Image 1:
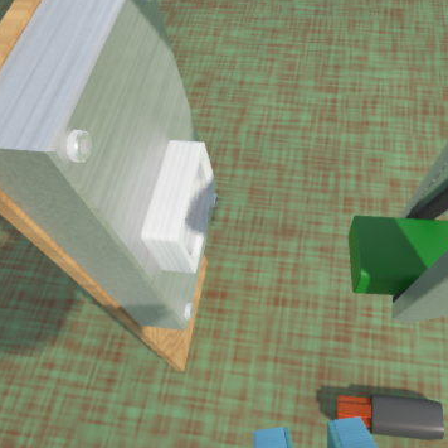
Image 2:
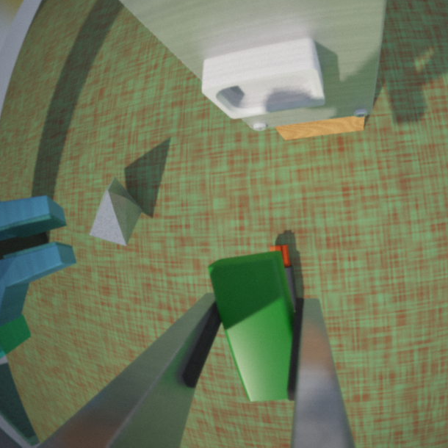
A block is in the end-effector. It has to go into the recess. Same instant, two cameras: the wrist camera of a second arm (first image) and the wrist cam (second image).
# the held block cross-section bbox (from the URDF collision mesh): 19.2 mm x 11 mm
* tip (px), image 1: [353, 253]
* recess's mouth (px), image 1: [199, 208]
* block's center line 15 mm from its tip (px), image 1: [408, 256]
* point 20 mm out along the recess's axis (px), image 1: [267, 214]
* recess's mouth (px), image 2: [267, 97]
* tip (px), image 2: [244, 258]
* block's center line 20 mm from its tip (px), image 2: [261, 325]
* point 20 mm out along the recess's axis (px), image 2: [270, 164]
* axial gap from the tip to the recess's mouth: 44.7 mm
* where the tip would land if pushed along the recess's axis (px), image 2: [237, 102]
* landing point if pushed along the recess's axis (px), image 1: [192, 237]
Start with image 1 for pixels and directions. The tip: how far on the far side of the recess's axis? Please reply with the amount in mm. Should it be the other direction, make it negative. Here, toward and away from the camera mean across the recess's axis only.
-3.9
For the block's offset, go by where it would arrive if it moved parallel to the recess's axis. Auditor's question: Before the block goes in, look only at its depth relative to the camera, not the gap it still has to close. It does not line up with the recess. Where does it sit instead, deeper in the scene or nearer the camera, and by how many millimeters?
Nearer the camera, 3.9 mm
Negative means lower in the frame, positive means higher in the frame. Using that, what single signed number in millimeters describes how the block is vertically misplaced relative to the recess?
-8.5 mm
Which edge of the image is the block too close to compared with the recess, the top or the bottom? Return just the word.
bottom
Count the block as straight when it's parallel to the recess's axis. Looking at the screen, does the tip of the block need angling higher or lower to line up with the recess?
Higher
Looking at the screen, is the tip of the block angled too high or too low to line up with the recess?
Too low
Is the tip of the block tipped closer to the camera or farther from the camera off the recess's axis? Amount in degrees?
7° closer
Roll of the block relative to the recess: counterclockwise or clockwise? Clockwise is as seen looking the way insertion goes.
clockwise
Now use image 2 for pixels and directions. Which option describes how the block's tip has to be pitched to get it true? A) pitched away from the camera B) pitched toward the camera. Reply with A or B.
A
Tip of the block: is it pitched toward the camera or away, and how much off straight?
Toward, 4°
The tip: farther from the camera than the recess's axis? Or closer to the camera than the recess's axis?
farther
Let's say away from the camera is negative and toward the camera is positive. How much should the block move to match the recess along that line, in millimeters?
+3.3 mm
